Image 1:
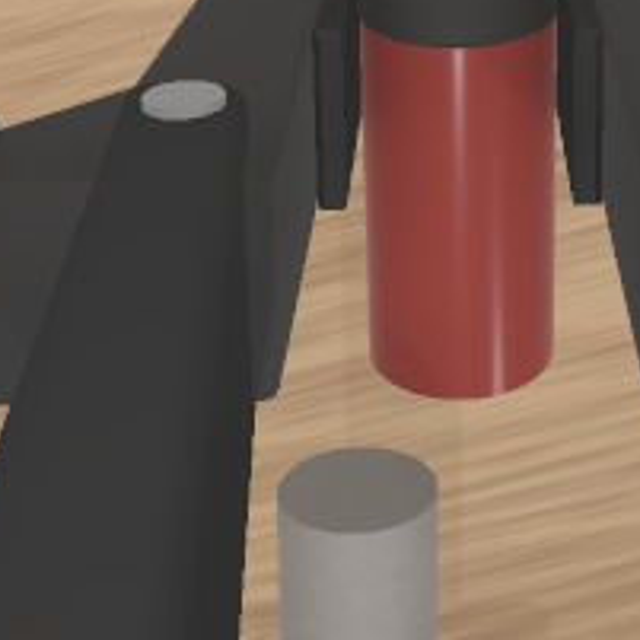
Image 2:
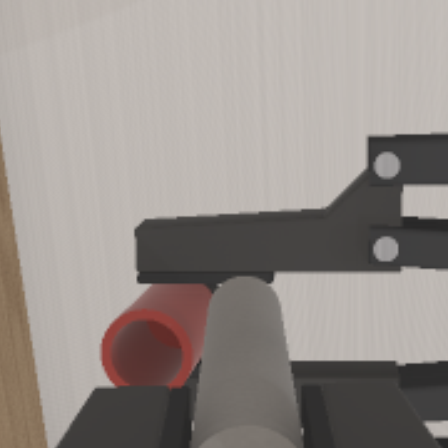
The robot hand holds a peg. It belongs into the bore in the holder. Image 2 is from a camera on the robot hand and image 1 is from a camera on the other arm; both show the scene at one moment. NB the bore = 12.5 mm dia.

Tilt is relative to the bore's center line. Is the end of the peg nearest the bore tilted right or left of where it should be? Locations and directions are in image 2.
left

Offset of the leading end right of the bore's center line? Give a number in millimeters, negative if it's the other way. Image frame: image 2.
+17.0

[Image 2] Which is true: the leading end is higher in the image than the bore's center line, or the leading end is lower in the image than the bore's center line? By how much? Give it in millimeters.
Higher, 8.1 mm

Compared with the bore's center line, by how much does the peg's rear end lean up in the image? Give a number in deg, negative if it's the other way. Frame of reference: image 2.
+1

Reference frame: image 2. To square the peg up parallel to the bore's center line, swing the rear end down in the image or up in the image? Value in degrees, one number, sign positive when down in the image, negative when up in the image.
+1
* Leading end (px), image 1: (357, 488)
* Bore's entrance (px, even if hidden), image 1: (461, 344)
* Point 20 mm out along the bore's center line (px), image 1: (463, 539)
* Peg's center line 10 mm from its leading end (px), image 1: (358, 609)
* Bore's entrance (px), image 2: (146, 355)
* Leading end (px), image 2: (244, 311)
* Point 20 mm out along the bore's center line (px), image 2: (120, 387)
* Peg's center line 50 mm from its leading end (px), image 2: (246, 391)
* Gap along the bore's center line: 1.2 mm
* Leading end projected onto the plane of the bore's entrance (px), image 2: (245, 310)
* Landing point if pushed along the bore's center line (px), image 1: (357, 474)
